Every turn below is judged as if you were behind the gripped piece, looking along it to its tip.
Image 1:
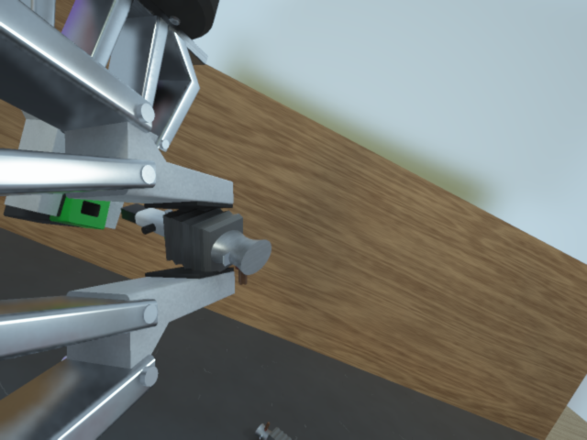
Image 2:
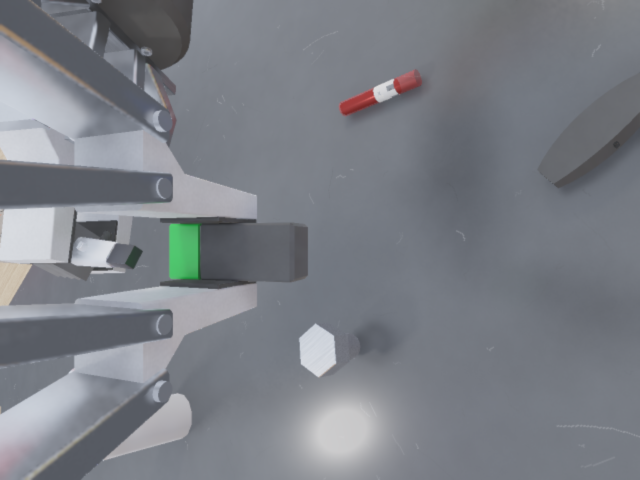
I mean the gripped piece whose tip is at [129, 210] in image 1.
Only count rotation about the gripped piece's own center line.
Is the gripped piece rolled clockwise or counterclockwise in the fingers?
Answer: Counterclockwise
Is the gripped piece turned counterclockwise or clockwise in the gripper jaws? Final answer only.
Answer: Counterclockwise
